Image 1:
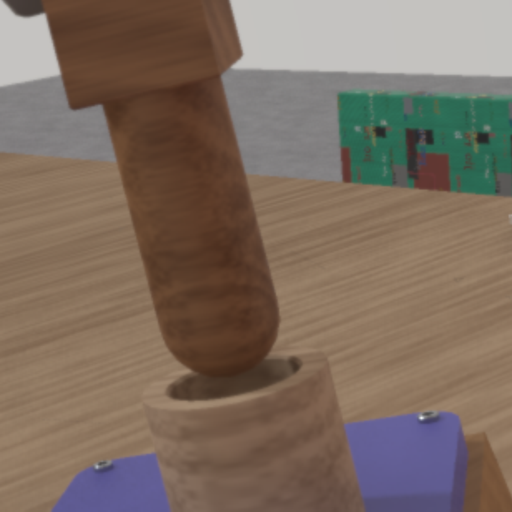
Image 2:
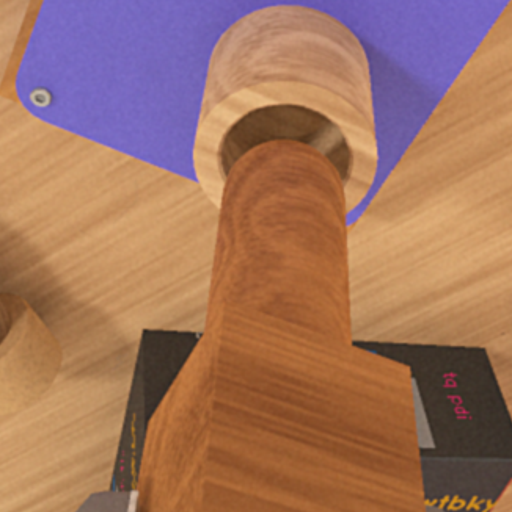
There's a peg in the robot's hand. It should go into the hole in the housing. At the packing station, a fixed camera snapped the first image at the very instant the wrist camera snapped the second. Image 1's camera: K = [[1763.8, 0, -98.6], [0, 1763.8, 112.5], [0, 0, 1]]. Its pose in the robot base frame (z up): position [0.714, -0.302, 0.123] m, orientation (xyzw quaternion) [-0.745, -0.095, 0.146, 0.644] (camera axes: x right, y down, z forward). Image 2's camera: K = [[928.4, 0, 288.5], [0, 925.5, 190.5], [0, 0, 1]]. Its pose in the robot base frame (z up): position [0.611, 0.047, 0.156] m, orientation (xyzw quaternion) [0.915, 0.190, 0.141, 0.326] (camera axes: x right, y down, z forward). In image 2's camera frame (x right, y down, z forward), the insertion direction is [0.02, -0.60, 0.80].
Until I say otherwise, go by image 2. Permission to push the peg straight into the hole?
Yes. It's lined up and straight, so slide it straight in.
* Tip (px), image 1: (233, 373)
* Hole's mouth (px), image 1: (233, 377)
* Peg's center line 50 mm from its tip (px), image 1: (155, 67)
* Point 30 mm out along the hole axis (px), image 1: (186, 195)
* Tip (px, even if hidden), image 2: (285, 166)
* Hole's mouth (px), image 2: (285, 161)
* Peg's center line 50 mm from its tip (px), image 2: (274, 409)
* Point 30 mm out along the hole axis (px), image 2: (279, 286)
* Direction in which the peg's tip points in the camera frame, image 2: [0.02, -0.60, 0.80]
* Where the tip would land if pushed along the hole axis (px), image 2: (285, 164)
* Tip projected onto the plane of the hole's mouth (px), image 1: (234, 377)
